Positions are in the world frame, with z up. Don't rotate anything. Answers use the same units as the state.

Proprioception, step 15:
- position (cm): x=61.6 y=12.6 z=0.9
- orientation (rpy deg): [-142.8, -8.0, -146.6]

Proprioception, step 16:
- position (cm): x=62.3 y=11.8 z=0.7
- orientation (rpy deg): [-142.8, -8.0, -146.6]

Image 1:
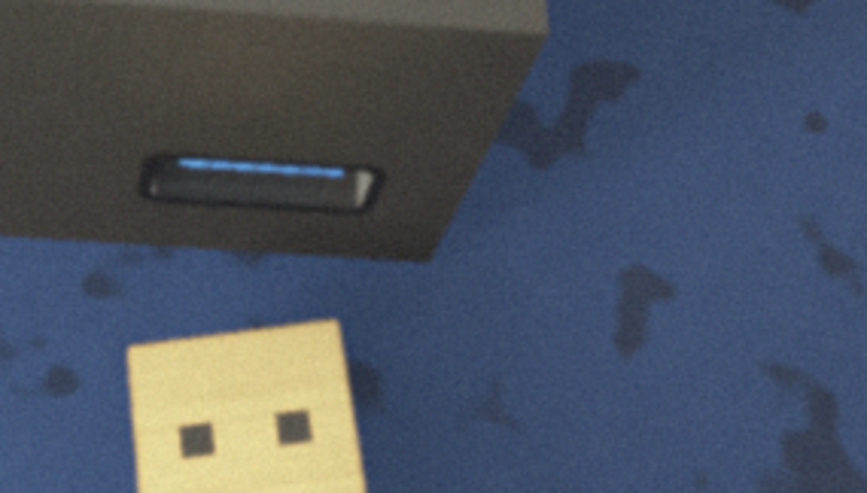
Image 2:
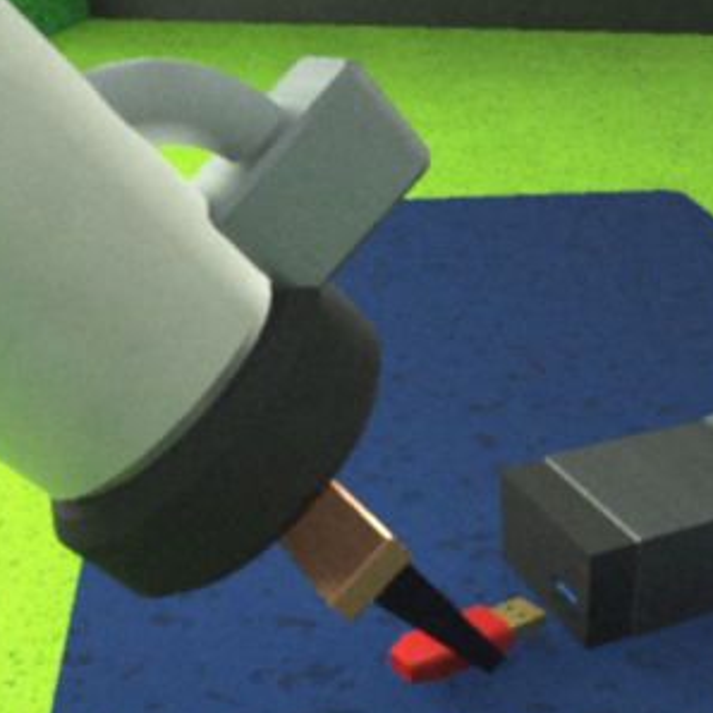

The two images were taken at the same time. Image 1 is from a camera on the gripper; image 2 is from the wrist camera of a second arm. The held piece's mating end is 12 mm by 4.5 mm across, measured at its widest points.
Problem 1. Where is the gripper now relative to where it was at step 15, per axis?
x=0.7 y=-0.8 z=-0.2
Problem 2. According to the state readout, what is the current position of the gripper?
x=62.3 y=11.8 z=0.7
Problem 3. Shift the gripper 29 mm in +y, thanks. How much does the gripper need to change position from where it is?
x=0.0 y=2.9 z=0.0
